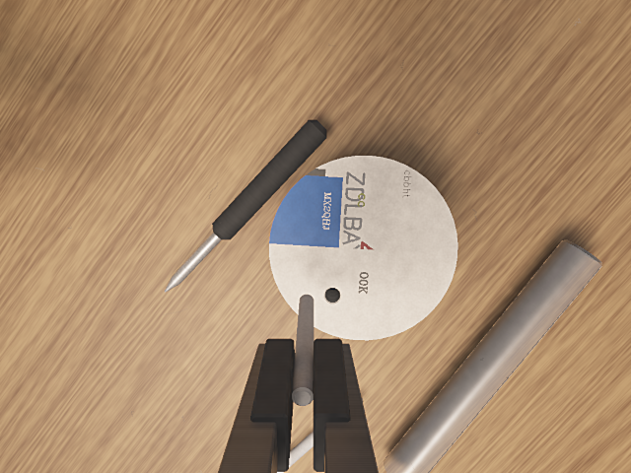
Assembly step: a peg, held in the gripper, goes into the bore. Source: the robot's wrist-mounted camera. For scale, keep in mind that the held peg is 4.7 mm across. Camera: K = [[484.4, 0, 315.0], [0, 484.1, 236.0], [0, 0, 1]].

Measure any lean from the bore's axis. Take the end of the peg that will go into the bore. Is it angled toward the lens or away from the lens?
Toward the lens
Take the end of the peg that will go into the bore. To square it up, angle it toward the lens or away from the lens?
Away from the lens
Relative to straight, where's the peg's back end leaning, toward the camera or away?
It's leaning away from the camera.
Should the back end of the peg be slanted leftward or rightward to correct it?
It should be slanted leftward.
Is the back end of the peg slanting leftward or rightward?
It slants rightward.
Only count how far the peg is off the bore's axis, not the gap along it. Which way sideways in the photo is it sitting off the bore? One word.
left
